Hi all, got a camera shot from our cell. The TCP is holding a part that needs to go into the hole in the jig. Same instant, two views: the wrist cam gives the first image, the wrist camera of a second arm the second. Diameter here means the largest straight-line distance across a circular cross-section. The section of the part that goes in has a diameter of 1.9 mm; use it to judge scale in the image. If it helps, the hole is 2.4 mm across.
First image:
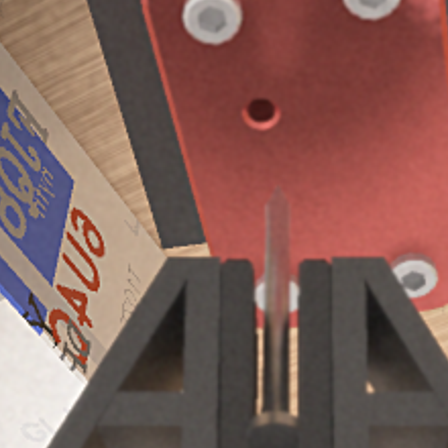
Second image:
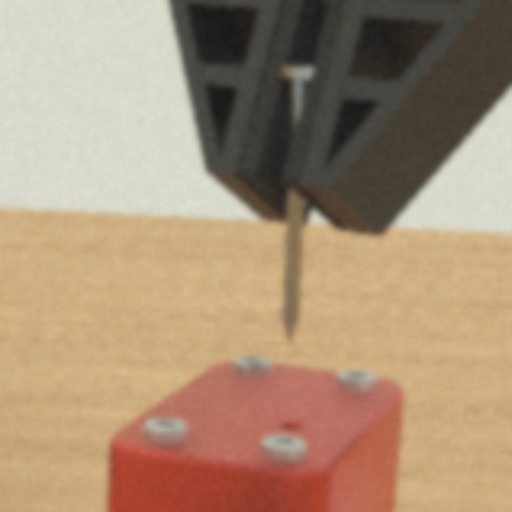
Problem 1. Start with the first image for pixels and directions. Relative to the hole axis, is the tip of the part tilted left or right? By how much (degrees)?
0°
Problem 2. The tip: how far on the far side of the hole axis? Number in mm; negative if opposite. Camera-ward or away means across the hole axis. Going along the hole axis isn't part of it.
1.3
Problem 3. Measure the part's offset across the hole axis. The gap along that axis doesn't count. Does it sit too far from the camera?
Yes.
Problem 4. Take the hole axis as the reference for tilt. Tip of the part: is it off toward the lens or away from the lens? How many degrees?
Away from the lens, 2°
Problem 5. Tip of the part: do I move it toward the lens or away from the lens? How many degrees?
Toward the lens, 2°
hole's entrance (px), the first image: (261, 113)
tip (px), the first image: (278, 186)
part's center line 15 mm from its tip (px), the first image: (277, 305)
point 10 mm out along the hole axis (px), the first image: (259, 184)
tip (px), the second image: (289, 342)
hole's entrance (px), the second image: (291, 425)
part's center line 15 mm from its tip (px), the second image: (296, 202)
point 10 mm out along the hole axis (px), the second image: (297, 333)
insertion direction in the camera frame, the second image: [-0.05, 0.97, 0.25]
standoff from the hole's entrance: 8.6 mm
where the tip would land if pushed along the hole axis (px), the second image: (284, 420)
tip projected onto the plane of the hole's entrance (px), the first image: (279, 126)
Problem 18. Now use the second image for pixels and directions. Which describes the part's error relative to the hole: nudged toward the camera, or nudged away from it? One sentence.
It's nudged away from the camera.
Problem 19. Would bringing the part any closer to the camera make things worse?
No
